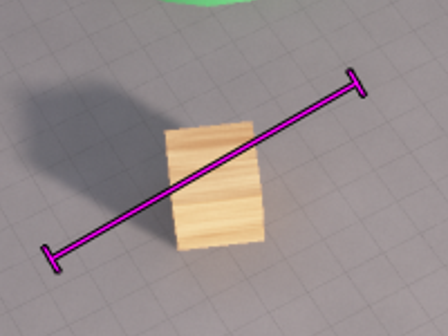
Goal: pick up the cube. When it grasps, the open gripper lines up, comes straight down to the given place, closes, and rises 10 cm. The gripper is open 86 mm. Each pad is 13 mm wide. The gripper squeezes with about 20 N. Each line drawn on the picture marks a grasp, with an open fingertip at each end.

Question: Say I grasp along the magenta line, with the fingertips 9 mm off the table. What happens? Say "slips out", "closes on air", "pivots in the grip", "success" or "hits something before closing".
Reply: success
